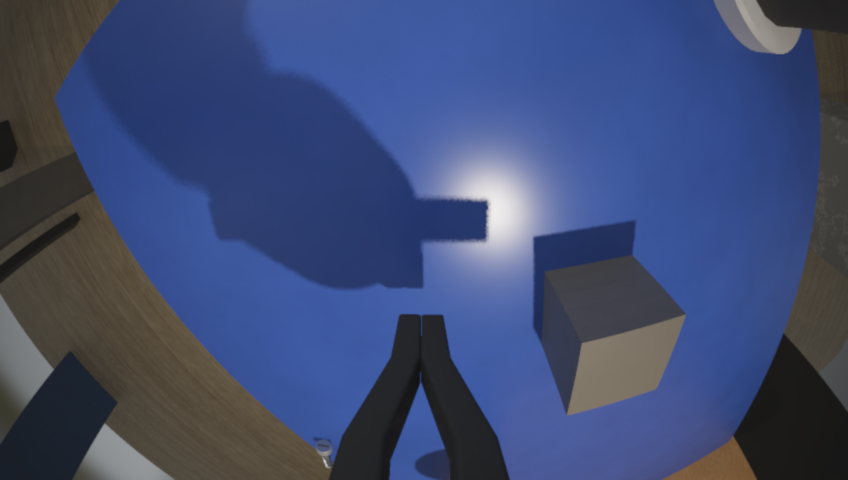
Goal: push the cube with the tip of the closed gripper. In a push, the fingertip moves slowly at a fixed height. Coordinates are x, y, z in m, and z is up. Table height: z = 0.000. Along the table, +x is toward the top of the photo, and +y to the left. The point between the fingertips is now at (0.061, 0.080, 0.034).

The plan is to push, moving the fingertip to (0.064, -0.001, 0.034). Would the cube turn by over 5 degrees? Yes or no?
Yes

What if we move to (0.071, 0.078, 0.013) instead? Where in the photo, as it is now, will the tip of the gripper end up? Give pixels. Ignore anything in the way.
(426, 286)

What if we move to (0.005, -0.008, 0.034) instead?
(566, 391)

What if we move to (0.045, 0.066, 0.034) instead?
(450, 352)

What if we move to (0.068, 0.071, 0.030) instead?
(442, 314)

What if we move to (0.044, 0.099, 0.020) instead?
(386, 336)
